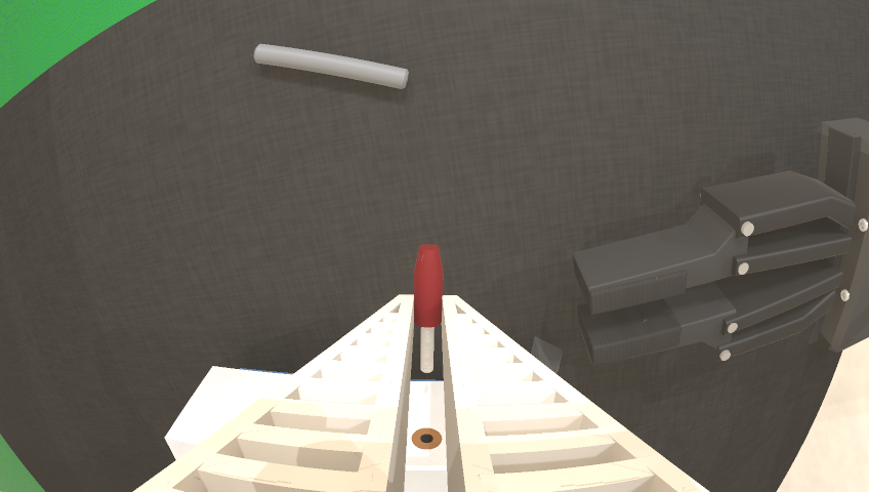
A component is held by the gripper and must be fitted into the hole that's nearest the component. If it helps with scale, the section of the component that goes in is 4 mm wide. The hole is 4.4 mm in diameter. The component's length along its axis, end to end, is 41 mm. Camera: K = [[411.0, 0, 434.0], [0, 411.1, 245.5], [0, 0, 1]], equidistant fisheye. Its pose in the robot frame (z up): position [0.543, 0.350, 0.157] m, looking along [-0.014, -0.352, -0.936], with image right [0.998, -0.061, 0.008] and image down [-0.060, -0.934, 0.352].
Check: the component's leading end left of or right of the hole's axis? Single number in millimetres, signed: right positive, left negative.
-0.2
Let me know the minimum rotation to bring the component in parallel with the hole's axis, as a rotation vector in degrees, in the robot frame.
[3, 0, 0]
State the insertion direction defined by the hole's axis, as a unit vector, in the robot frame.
[-0.08, -1.00, 0.00]
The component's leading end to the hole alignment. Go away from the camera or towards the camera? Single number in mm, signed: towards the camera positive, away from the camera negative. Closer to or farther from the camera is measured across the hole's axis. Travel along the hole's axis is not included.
6.2
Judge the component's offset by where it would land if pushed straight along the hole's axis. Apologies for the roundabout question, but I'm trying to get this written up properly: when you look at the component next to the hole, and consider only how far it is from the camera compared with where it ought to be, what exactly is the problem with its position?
It's too far from the camera
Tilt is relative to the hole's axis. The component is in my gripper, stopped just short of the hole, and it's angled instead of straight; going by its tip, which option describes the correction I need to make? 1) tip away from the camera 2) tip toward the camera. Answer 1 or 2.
1
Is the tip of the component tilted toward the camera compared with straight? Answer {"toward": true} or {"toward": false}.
{"toward": true}
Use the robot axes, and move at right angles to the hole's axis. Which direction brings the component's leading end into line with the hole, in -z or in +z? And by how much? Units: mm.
+z, 6.2 mm
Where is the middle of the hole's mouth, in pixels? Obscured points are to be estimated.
(426, 438)
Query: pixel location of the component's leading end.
(426, 370)
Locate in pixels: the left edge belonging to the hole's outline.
(420, 438)
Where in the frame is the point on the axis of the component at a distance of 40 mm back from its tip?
(428, 250)
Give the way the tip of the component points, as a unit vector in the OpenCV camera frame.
[-0.02, 0.95, 0.30]
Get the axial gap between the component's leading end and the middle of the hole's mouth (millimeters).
25.4 mm
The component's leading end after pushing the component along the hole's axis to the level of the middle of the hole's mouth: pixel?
(426, 425)
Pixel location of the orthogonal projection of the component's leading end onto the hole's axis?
(427, 382)
